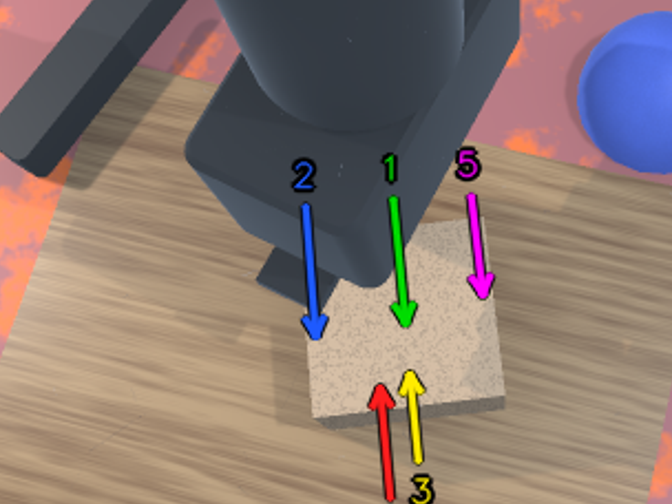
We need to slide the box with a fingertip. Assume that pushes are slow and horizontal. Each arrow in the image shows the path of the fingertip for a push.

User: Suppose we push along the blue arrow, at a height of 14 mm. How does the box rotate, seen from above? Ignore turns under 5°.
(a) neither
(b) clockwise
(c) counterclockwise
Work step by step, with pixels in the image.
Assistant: The push goes from [305, 206] to [315, 336].
In the image, it goes mostly down.
The center of mass is at [405, 326].
The push's line passes left of the center of mass.
Pushing down, left of the center of mass, turns it counterclockwise.
Answer: c
